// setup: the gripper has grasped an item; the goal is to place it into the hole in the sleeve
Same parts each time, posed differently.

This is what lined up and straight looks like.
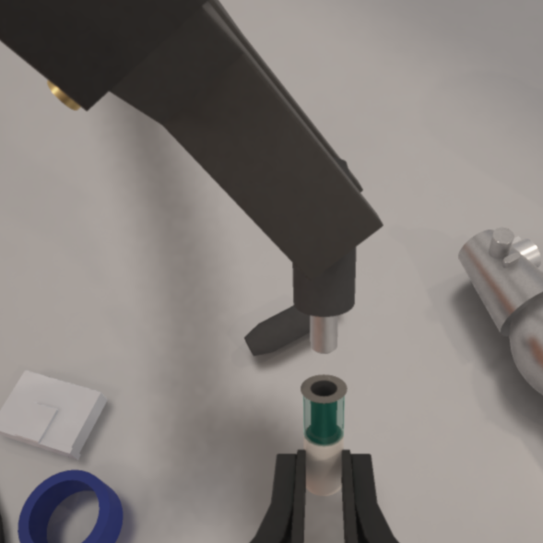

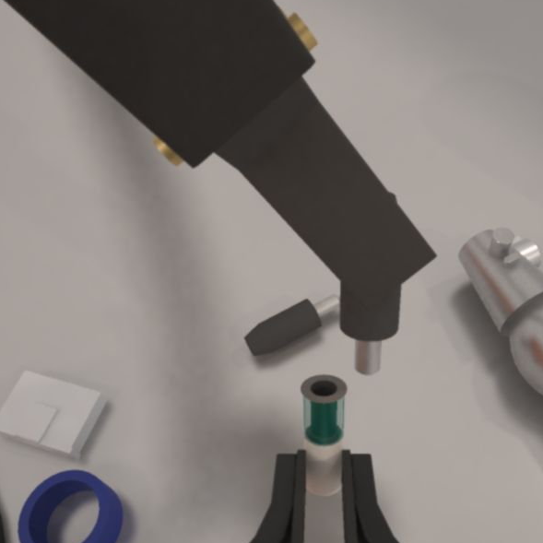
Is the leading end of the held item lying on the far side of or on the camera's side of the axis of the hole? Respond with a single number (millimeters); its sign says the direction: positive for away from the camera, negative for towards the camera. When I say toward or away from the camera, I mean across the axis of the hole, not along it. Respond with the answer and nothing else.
2.6
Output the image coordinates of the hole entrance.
(323, 388)
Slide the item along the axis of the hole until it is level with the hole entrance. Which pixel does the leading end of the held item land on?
(366, 382)

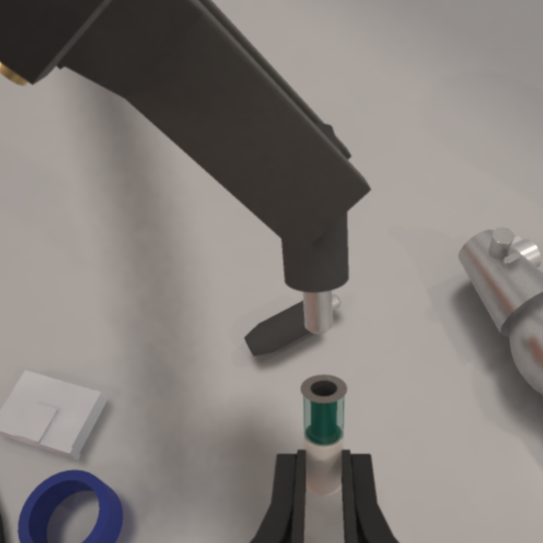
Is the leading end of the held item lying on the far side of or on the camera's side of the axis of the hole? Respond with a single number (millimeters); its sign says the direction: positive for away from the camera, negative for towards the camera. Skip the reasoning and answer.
-3.2
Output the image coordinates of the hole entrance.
(323, 388)
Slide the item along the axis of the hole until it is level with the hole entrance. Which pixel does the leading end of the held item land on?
(319, 397)

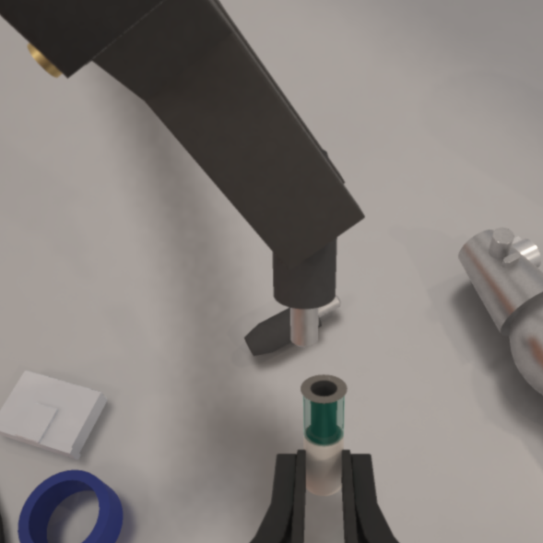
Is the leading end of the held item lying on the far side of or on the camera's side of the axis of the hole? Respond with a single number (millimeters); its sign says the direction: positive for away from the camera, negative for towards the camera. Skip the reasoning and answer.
-0.4
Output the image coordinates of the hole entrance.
(323, 388)
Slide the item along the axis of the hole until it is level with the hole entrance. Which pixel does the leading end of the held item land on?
(305, 389)

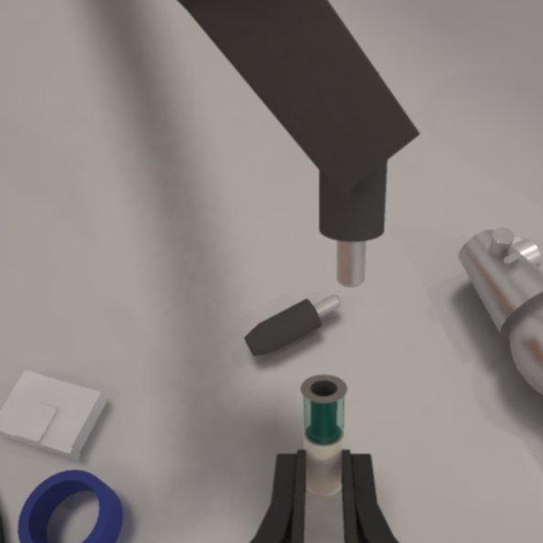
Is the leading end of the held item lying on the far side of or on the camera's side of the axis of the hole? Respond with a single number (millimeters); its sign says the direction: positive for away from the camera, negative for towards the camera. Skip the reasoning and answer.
0.4
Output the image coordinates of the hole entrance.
(323, 388)
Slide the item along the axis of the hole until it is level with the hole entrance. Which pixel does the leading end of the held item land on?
(347, 387)

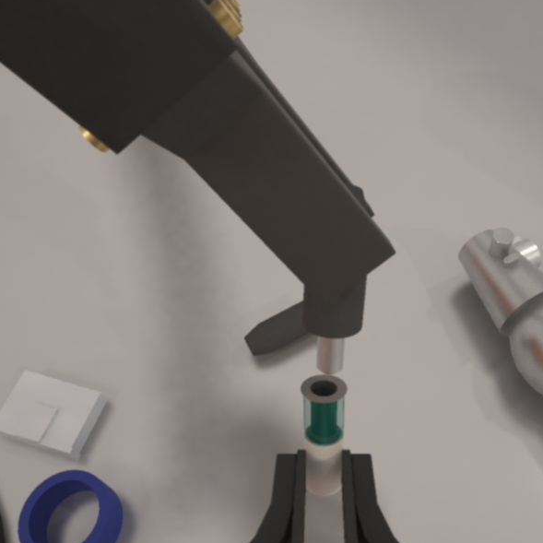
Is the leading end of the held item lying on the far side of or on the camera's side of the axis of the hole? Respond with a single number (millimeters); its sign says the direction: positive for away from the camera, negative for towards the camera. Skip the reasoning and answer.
0.1
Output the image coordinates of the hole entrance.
(323, 388)
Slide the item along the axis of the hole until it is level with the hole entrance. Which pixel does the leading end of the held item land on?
(329, 388)

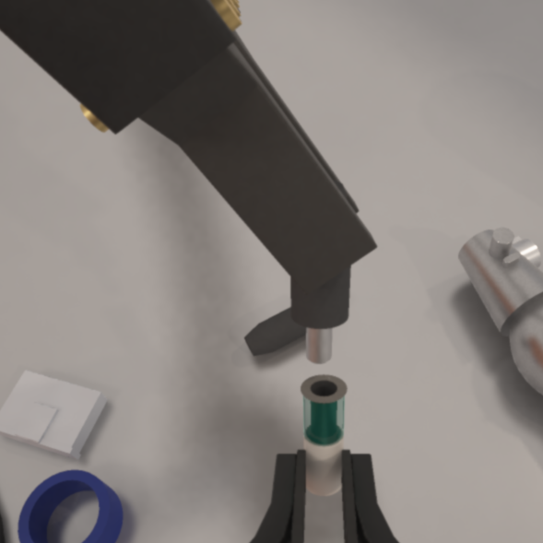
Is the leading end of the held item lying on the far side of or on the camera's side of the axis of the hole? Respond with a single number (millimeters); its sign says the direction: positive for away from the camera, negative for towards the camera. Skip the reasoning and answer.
4.8
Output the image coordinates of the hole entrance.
(323, 388)
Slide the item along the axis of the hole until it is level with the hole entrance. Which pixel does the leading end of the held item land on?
(318, 375)

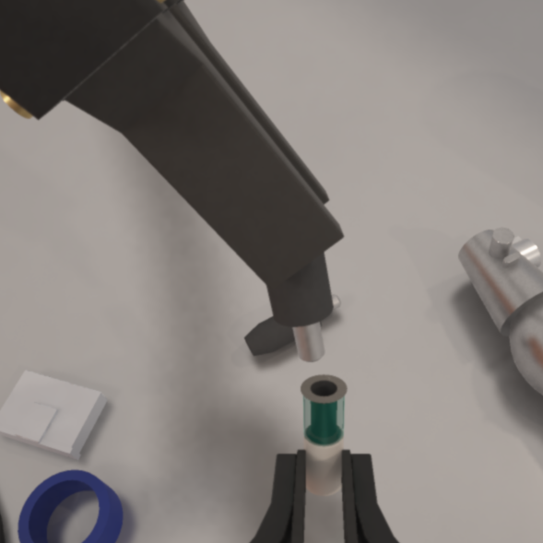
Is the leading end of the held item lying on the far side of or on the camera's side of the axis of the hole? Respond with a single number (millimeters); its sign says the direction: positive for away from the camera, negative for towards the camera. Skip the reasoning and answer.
-0.1
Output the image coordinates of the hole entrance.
(323, 388)
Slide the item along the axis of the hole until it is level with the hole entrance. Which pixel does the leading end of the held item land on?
(312, 388)
